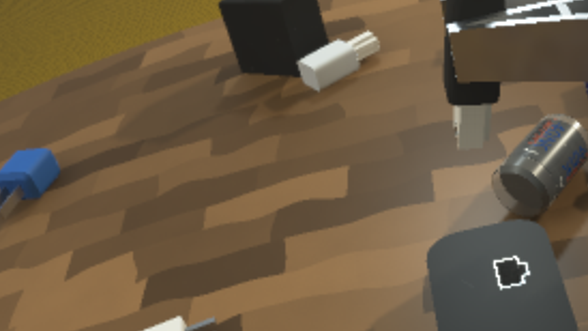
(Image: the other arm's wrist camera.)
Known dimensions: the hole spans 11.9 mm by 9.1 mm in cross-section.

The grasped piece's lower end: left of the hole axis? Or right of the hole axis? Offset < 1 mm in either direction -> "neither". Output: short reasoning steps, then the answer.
Tip at (468, 137), hole at (508, 272)
Gap along the axis ≈ 51.1 mm
Pushed straight in, it lands at (492, 268)
Its miss has a component of 15.6 px left
Scale that way ≈ 3.16 px/mm
Offset = 15.6 / 3.16 = 4.9 mm
Answer: Left

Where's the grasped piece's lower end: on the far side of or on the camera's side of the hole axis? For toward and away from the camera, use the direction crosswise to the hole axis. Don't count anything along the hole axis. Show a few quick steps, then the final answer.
Tip at (468, 137), hole at (508, 272)
Gap along the axis ≈ 51.1 mm
Pushed straight in, it lands at (492, 268)
Its miss has a component of 6.4 px away from the camera
Scale that way ≈ 2.15 px/mm
Offset = 6.4 / 2.15 = 3.0 mm
Answer: Far side

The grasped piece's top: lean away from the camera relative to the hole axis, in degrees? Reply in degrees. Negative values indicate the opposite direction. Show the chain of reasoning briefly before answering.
Tip at (468, 137)
30 mm back along its center line: (473, 41)
If it were straight, that would be at (451, 43)
The difference has a component of 0.3 px away from the camera
At about 1.73 px/mm, that's 0.3 / 1.73 = 0.2 mm
Its top leans asin(0.2 / 30) = 0° that way
Answer: 0

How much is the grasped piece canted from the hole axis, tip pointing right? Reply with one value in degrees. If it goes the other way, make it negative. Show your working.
Tip at (468, 137)
30 mm back along its center line: (473, 41)
If it were straight, that would be at (451, 43)
The difference has a component of 22.3 px right
At about 3.99 px/mm, that's 22.3 / 3.99 = 5.6 mm
Its top leans asin(5.6 / 30) = 11° that way, so its tip points left
Answer: -11

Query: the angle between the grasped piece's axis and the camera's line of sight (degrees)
57°

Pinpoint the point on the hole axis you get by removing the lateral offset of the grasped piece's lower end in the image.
(486, 140)
